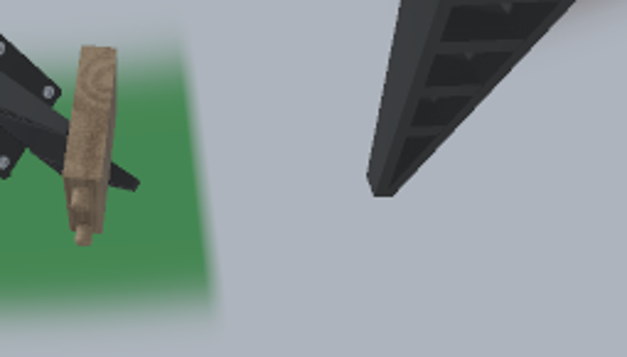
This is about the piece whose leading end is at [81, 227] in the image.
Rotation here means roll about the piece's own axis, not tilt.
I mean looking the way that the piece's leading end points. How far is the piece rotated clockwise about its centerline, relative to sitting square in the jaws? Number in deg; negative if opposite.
-30

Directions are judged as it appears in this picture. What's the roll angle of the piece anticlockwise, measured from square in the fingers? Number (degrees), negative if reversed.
-30

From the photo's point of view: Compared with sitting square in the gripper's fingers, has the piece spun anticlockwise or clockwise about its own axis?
clockwise

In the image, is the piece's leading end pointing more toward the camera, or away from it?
toward
